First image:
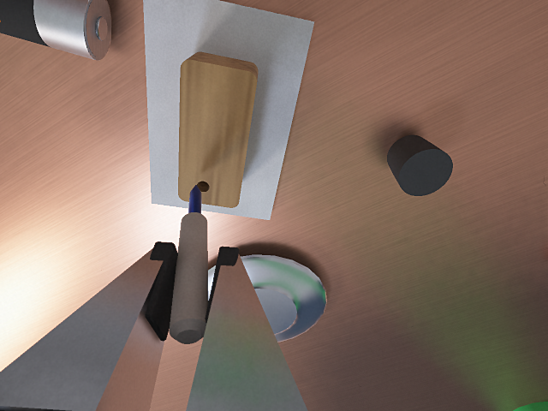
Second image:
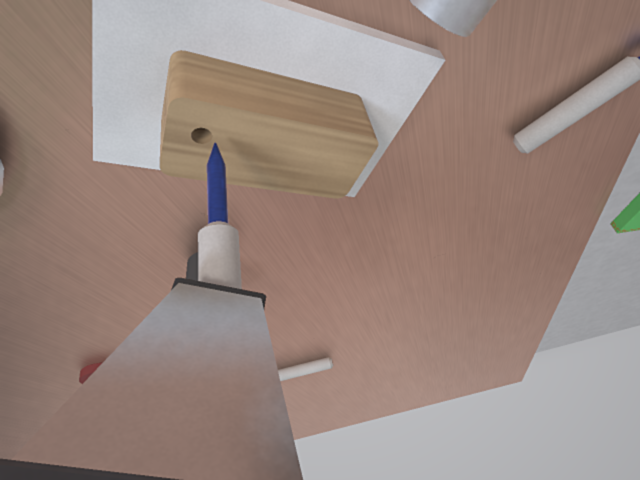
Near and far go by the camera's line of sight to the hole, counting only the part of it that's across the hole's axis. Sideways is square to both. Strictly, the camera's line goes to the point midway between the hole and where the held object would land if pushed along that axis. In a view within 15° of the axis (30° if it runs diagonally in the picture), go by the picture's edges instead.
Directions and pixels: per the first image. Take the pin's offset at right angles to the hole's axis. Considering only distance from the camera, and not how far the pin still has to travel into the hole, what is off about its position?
It is too close to the camera
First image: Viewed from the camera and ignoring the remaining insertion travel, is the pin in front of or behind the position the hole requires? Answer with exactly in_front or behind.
in_front
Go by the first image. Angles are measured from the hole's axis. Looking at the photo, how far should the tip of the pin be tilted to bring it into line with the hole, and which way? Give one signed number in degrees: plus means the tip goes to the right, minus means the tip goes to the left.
9°
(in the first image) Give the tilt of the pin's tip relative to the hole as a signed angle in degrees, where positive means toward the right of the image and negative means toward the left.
-9°
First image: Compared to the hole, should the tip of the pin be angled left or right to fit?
Right.
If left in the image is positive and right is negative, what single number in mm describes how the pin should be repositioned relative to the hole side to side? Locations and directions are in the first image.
-3.3 mm
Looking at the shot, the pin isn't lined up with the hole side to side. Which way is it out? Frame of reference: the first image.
Left
